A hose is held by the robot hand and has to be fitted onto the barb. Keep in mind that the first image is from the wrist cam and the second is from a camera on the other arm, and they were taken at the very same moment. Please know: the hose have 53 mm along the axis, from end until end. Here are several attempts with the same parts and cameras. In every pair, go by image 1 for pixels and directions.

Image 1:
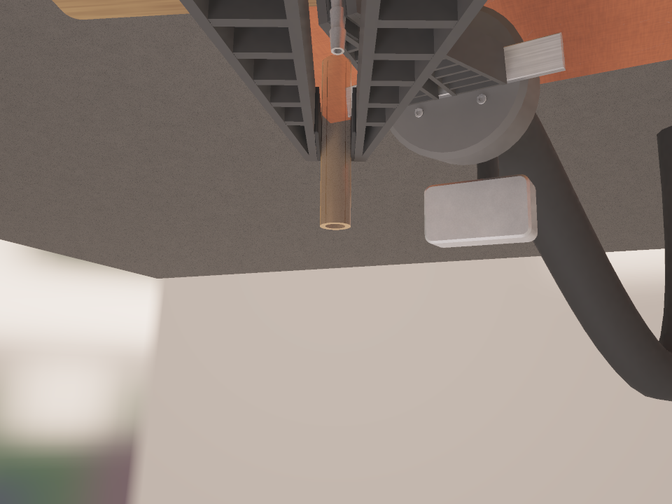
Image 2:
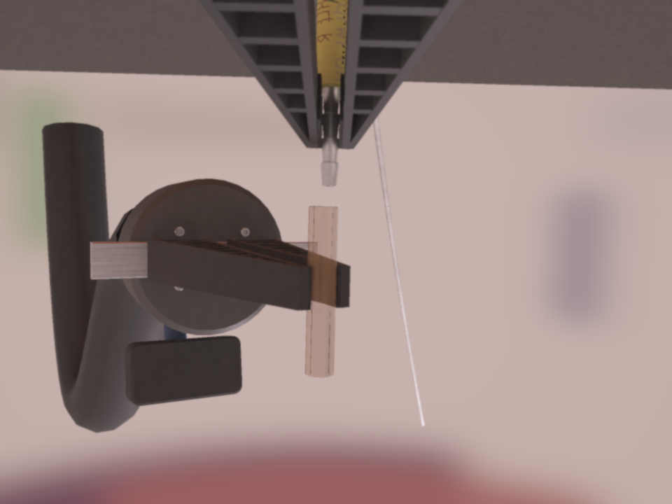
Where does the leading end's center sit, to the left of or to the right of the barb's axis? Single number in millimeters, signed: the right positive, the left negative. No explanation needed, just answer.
-0.2
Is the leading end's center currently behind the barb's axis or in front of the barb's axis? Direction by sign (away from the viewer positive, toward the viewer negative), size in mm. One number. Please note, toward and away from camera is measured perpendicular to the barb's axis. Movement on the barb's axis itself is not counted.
-4.0
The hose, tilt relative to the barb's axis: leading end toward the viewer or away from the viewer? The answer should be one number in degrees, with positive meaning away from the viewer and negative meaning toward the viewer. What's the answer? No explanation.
-0.3
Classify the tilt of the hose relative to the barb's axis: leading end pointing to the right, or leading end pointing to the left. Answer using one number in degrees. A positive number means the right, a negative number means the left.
-0.3
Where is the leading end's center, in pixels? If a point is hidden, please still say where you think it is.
[336, 62]
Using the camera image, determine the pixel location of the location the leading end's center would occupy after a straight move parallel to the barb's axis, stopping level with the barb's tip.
[336, 44]
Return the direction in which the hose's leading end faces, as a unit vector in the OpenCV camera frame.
[0.01, -0.98, 0.19]

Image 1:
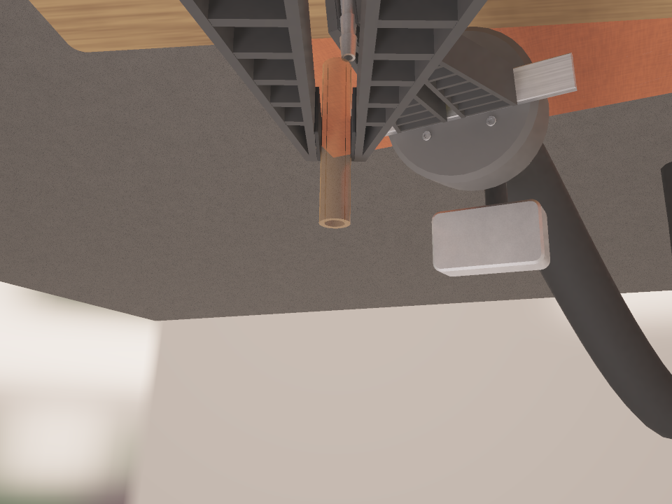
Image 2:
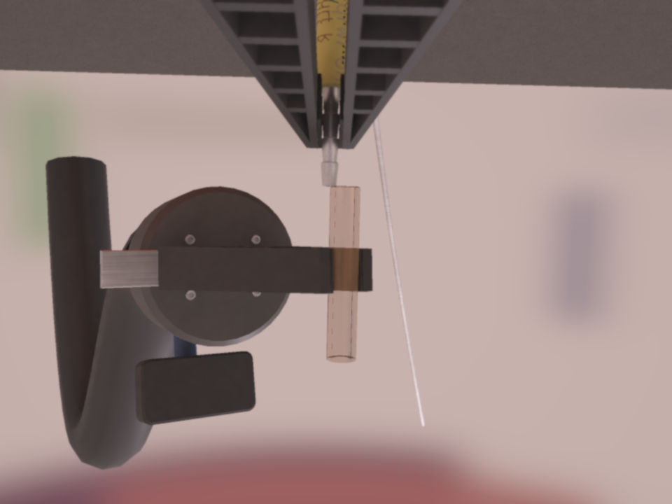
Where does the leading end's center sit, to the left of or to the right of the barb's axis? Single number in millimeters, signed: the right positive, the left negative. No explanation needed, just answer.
-3.5
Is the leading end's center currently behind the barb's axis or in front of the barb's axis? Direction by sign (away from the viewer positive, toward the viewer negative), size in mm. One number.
3.9
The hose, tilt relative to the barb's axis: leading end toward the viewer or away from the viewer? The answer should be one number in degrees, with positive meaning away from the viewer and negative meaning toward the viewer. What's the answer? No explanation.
0.0
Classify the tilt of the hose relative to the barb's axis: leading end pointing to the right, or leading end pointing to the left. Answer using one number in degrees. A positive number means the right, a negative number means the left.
0.0
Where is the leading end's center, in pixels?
[337, 65]
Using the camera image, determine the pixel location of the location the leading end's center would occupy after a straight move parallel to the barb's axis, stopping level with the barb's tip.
[337, 65]
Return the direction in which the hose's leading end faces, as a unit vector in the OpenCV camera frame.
[0.01, -0.96, 0.27]

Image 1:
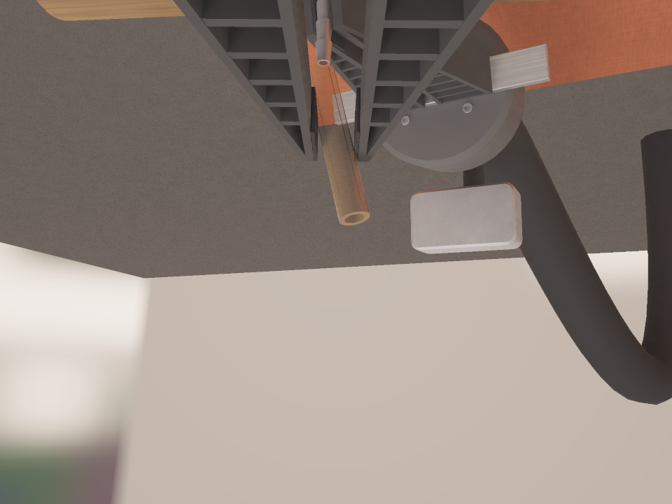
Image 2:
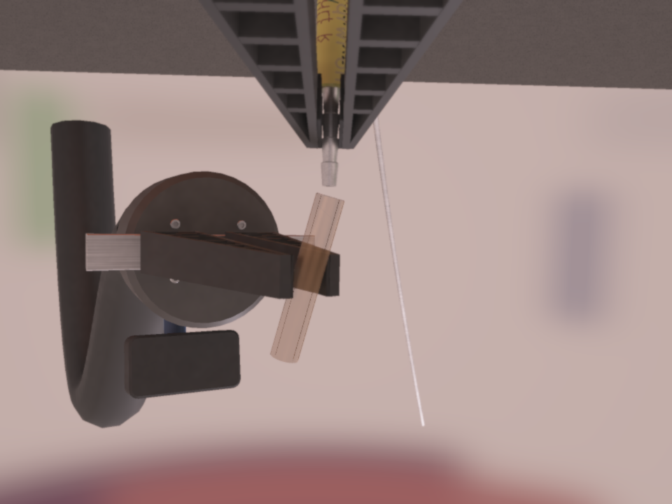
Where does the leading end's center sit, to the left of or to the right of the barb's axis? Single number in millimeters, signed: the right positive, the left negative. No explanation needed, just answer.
-1.0
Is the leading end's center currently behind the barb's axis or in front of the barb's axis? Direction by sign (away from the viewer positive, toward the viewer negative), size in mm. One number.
-0.9
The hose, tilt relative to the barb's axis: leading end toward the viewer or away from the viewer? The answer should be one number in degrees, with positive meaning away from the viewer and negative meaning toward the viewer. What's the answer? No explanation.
9.4
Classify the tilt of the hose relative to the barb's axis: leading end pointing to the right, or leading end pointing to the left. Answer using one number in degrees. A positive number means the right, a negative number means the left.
-11.8
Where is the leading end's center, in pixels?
[320, 70]
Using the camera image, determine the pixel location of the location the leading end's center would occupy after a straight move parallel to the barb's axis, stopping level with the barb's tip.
[320, 61]
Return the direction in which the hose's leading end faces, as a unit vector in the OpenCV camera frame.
[-0.20, -0.92, 0.34]

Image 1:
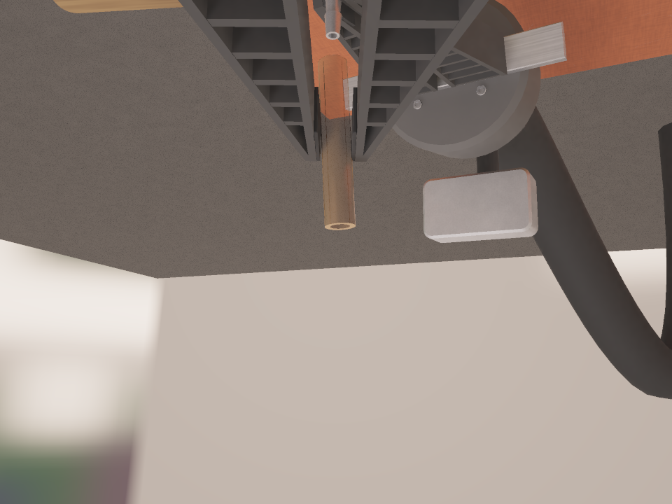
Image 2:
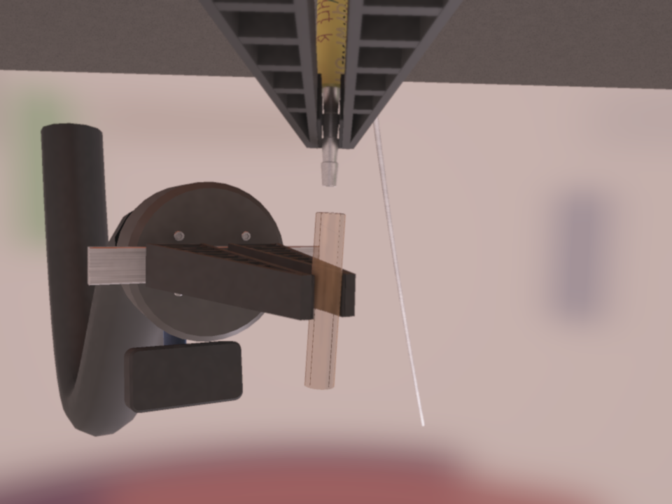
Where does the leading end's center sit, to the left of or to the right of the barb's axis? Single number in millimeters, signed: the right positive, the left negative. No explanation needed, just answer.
0.0
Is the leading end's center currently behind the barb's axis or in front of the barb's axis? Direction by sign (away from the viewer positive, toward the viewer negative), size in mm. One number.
1.4
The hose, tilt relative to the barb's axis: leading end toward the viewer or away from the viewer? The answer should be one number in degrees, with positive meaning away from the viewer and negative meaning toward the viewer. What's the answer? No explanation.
-0.8
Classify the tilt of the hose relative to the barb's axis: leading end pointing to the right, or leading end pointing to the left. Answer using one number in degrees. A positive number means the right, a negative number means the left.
-3.3
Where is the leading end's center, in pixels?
[332, 62]
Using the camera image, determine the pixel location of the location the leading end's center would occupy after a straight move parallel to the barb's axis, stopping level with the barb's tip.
[332, 38]
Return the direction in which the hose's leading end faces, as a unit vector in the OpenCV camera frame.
[-0.04, -0.98, 0.18]

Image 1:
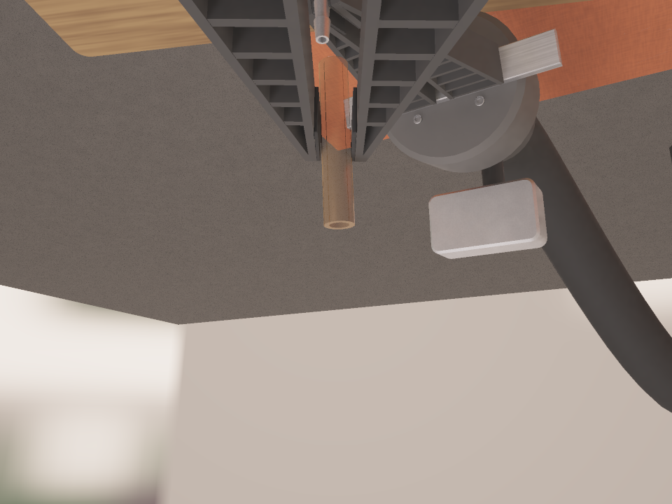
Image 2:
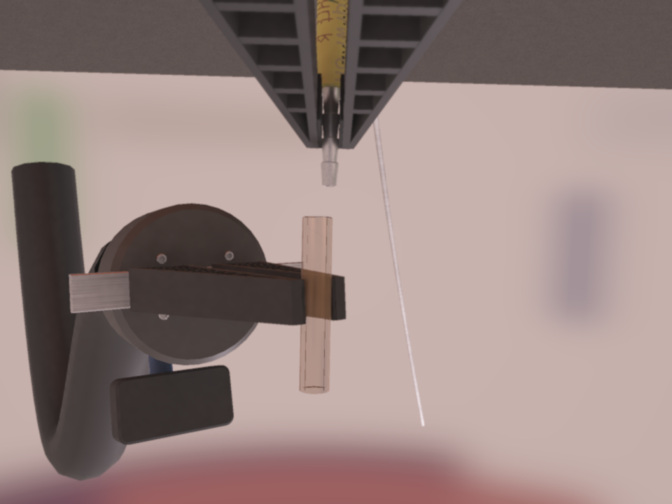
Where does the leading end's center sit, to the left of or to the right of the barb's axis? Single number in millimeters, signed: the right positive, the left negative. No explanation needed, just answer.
3.4
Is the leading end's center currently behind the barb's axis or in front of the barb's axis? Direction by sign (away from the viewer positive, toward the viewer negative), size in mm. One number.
-1.0
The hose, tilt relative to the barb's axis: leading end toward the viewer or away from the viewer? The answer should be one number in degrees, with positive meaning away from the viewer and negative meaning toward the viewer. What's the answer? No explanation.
-2.7
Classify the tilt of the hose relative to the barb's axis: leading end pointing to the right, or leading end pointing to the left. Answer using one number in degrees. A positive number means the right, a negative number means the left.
-1.4
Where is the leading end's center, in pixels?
[333, 63]
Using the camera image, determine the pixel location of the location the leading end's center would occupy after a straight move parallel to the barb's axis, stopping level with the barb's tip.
[332, 37]
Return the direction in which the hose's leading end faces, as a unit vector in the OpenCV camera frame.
[-0.04, -0.97, 0.22]

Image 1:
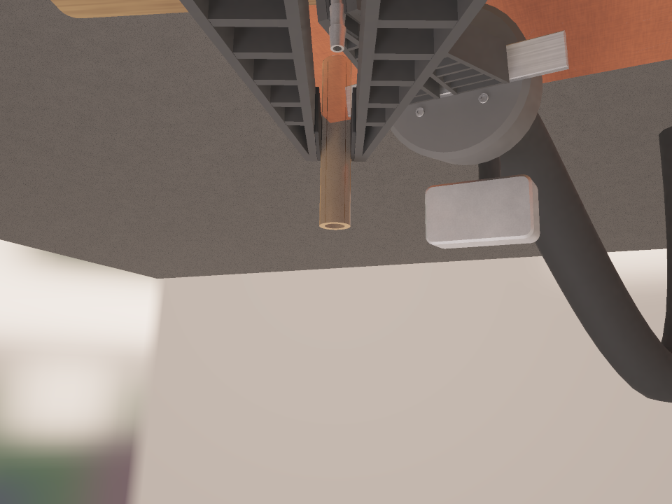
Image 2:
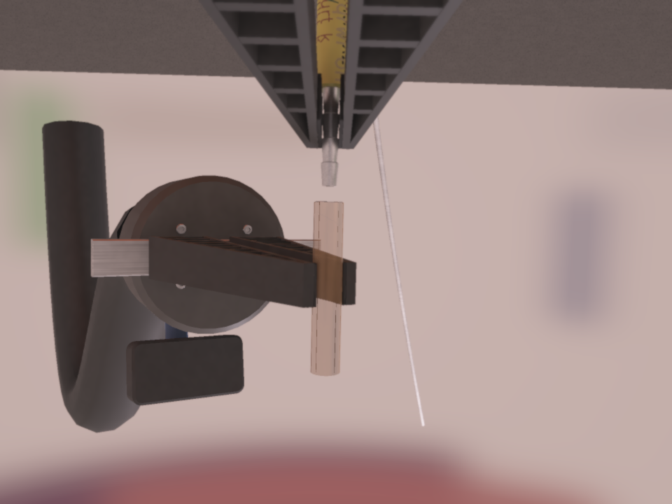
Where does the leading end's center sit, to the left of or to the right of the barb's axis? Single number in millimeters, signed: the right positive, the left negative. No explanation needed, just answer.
0.0
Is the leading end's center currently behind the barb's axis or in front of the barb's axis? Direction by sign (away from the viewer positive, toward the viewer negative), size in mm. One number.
0.0
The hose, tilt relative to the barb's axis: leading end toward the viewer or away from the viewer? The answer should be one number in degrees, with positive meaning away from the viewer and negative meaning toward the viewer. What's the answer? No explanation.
0.0
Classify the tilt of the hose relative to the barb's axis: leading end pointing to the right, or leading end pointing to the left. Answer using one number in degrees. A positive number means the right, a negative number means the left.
0.0
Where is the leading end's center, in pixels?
[337, 62]
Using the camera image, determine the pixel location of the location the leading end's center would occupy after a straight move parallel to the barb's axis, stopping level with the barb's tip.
[337, 48]
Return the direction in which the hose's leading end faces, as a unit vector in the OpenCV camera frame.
[0.01, -0.98, 0.20]
